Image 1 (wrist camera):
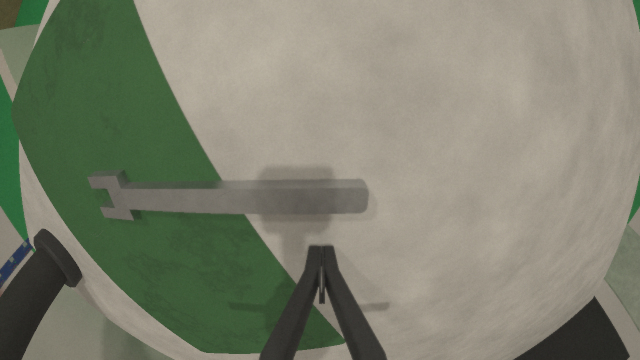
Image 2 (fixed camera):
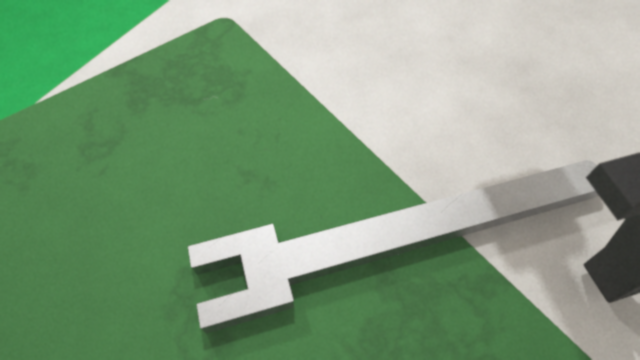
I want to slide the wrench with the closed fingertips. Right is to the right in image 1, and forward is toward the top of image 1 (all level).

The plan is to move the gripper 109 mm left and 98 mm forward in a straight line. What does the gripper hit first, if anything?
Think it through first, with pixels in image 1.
Path of the gripper's tip: (321, 255) to (120, 106)
Height above the table: 4 mm to 4 mm
After 40 mm, a finger hits the wrench at (276, 213).
Answer: The wrench
